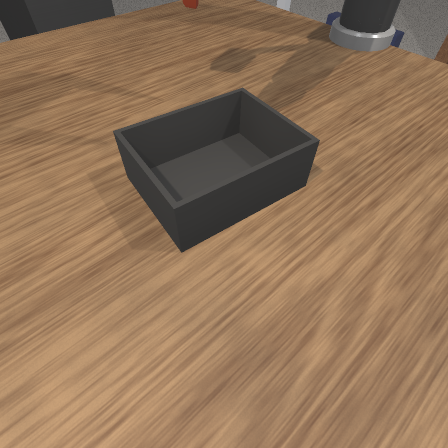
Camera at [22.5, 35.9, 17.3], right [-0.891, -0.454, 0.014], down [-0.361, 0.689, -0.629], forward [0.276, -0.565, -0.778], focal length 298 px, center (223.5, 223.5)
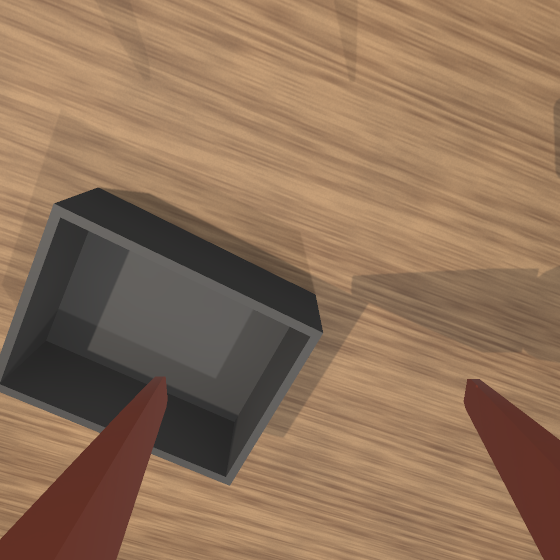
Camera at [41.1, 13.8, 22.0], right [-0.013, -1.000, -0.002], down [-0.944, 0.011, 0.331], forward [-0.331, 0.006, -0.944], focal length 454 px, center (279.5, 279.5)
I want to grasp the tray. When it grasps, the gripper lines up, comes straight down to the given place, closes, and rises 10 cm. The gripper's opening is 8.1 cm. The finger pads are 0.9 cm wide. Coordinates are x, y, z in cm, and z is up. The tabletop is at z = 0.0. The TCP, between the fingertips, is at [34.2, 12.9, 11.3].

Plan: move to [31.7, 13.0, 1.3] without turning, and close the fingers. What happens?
It's held firmly, and lifts cleanly.

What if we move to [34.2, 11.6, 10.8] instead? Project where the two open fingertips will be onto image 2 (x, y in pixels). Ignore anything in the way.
[218, 378] and [507, 380]

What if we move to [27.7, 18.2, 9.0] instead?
[54, 507] and [275, 508]

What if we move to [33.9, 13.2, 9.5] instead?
[173, 362] and [433, 363]

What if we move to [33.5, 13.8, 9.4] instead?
[156, 372] and [411, 374]

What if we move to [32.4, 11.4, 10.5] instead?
[228, 424] and [498, 426]

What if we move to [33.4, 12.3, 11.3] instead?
[192, 410] and [485, 412]

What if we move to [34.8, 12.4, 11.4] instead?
[184, 368] and [490, 370]
